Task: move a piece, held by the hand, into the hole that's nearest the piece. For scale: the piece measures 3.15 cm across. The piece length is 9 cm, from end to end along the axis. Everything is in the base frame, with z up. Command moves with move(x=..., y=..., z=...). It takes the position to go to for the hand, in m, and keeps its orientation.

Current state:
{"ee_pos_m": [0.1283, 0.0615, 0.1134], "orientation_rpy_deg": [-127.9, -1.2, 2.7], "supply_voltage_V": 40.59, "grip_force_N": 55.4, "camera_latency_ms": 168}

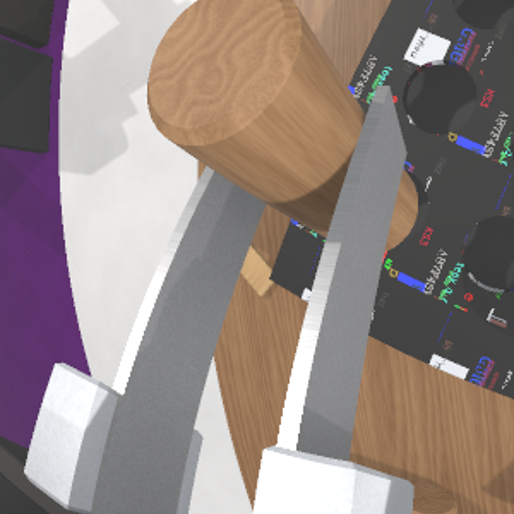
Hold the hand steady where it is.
move(x=0.1283, y=0.0615, z=0.1134)
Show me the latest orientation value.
[-127.9, -1.2, 2.7]
